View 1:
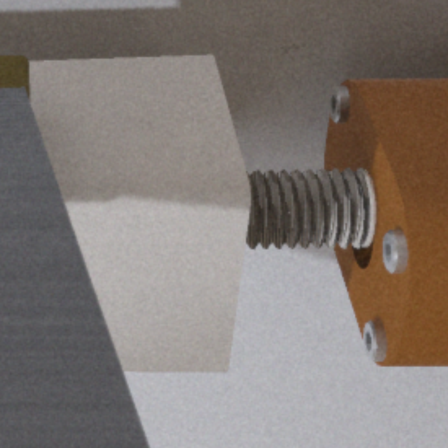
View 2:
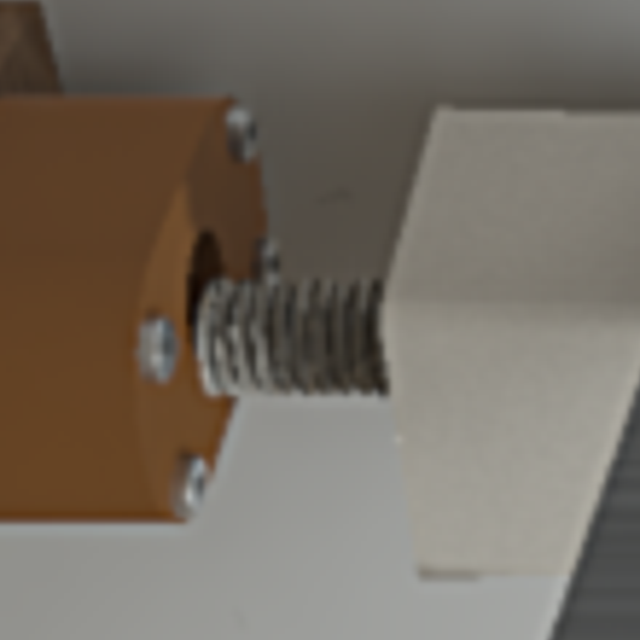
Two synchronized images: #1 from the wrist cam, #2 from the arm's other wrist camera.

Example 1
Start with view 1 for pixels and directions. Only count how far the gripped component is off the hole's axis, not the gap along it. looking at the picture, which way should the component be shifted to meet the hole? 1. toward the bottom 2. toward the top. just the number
1
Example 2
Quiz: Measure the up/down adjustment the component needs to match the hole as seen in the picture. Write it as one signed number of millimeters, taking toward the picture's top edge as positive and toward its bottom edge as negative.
-2 mm
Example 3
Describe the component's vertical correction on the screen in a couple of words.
Move it down
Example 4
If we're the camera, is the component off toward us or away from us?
toward us
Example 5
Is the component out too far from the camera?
No
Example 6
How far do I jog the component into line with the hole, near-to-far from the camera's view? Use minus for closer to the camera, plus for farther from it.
+3 mm
